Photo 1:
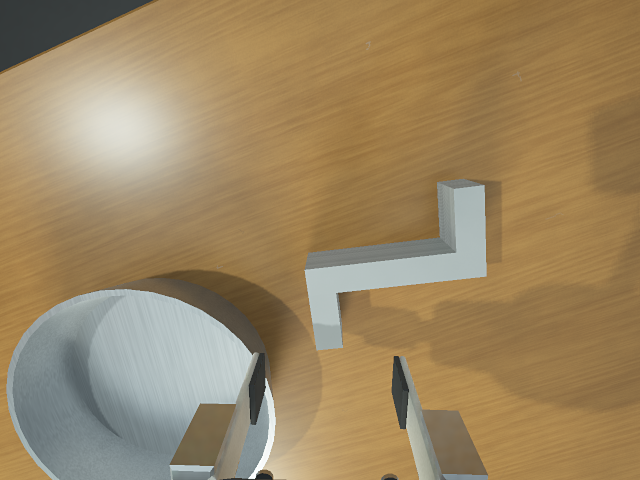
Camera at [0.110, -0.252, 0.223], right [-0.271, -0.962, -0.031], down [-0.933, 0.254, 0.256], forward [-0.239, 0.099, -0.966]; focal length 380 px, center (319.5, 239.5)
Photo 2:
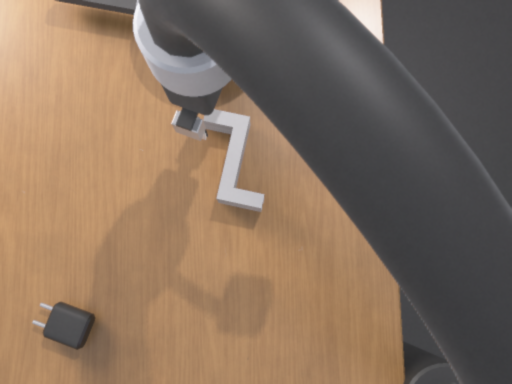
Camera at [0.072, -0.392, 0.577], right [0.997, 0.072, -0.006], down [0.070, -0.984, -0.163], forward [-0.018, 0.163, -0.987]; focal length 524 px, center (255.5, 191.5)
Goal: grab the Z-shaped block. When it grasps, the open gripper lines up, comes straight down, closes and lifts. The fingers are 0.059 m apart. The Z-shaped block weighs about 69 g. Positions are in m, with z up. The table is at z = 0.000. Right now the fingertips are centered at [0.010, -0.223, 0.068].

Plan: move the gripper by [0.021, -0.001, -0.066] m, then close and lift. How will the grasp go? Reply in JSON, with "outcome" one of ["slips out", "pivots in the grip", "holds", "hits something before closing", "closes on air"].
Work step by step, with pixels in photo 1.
Open fingertips: [274, 279] and [370, 280]
Their height above the table: 0.002 m
Way in: a finger hits the Z-shaped block at [379, 284].
Answer: {"outcome": "hits something before closing"}

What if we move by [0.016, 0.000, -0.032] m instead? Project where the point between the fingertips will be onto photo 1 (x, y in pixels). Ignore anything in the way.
[321, 311]
